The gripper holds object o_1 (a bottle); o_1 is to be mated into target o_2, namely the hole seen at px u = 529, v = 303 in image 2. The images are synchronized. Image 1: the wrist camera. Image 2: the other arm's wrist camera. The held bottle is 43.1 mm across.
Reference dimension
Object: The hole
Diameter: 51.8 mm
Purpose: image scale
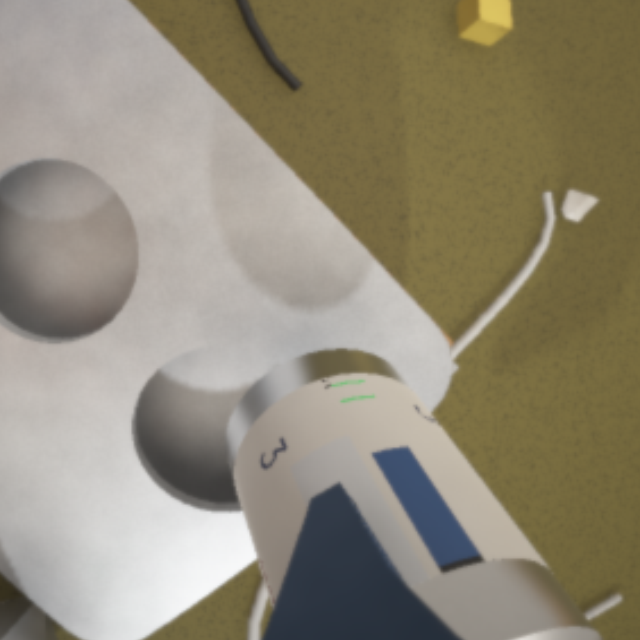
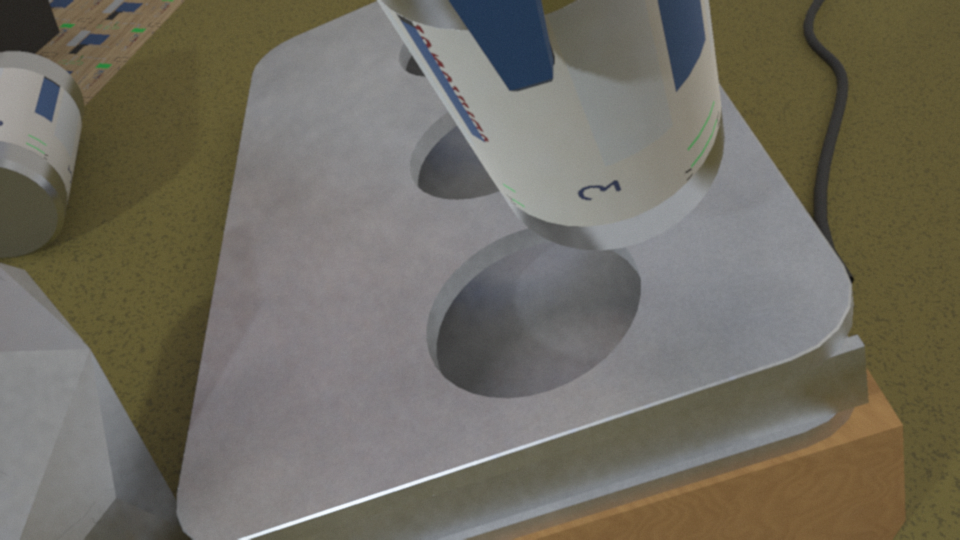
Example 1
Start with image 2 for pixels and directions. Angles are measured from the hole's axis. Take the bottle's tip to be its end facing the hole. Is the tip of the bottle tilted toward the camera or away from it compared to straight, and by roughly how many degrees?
Away from the camera, 20°

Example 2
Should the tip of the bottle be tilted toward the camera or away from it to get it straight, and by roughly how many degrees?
Toward the camera, 20°

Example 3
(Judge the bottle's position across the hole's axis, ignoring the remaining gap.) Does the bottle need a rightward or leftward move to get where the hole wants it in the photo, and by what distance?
Leftward, 27.2 mm

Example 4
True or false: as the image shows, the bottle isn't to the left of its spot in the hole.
True

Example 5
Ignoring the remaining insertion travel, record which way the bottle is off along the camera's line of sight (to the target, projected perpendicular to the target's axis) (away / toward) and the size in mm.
Toward, 5.8 mm

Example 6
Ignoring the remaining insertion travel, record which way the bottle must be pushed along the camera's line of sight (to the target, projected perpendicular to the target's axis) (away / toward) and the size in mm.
Away, 5.8 mm
